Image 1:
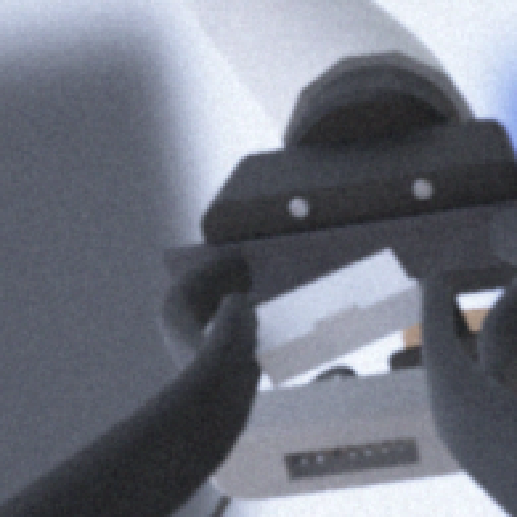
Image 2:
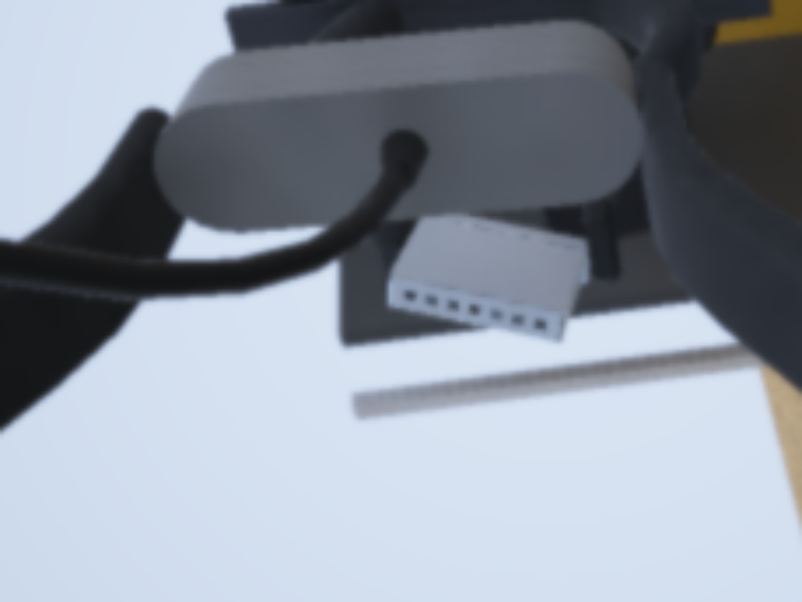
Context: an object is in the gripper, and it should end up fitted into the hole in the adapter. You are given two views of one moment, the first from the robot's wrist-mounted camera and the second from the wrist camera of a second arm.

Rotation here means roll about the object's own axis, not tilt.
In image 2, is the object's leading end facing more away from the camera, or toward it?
toward
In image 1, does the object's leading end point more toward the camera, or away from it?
away
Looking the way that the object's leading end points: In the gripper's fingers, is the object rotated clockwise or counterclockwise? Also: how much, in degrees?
counterclockwise, 13°
